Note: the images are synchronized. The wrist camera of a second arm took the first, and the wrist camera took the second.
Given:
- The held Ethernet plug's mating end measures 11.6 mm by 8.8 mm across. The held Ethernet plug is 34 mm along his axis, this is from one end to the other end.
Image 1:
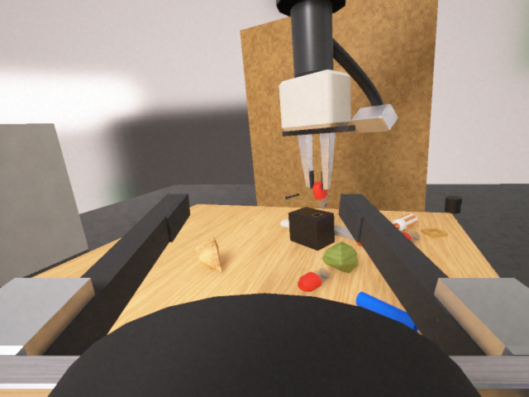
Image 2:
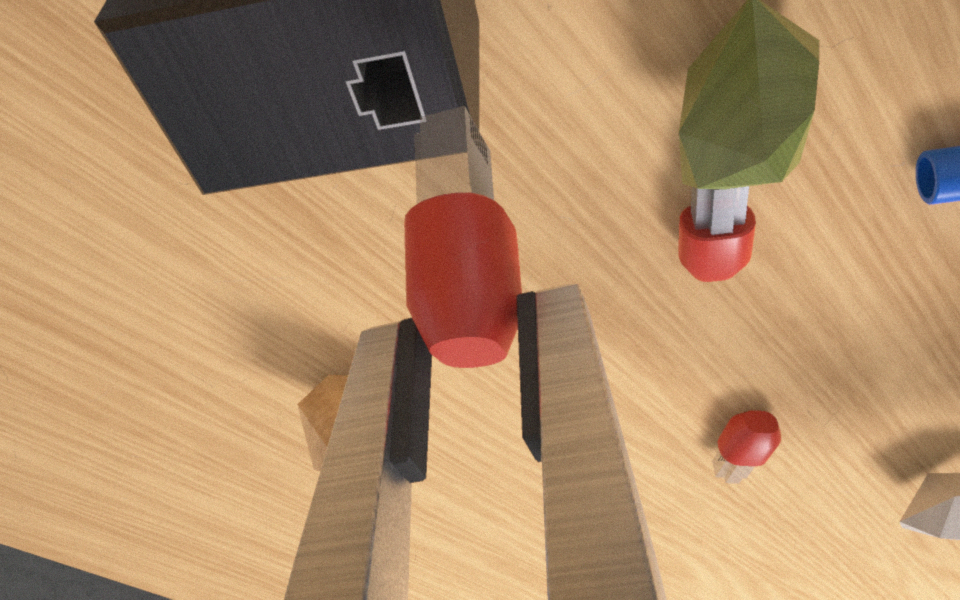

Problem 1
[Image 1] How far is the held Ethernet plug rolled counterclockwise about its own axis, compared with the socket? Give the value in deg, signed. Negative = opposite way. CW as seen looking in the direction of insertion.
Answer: 7

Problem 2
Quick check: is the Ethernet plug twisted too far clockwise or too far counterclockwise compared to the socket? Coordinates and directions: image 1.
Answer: counterclockwise

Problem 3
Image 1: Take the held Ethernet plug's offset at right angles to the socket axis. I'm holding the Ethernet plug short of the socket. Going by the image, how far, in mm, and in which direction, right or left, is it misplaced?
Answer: 8.3 mm, right

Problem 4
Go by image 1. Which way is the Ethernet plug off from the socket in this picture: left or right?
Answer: right

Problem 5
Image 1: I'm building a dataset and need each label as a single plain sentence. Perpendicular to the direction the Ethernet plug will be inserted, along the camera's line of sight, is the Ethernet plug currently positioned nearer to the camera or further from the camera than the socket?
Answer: It is positioned nearer to the camera.

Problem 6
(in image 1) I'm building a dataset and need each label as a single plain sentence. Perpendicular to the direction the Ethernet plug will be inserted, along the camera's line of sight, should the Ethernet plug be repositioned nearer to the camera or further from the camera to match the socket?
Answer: It should be repositioned further from the camera.

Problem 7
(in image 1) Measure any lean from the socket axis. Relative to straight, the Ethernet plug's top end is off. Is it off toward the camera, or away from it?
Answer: toward

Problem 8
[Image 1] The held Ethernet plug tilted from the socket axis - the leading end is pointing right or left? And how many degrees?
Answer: right, 11°

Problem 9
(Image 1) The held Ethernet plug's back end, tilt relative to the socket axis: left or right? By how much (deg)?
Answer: left, 11°
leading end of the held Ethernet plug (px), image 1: (323, 206)
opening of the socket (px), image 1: (317, 214)
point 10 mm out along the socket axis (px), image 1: (317, 207)
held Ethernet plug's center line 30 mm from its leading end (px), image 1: (318, 185)
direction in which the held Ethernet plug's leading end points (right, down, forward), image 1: [0.31, 0.86, 0.40]
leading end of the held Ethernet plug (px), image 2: (456, 133)
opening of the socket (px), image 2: (390, 92)
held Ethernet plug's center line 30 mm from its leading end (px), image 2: (467, 326)
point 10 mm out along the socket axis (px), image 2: (385, 132)
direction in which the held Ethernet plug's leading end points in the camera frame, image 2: [-0.06, -0.91, 0.41]
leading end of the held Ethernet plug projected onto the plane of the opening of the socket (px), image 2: (457, 80)
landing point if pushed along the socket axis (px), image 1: (324, 216)
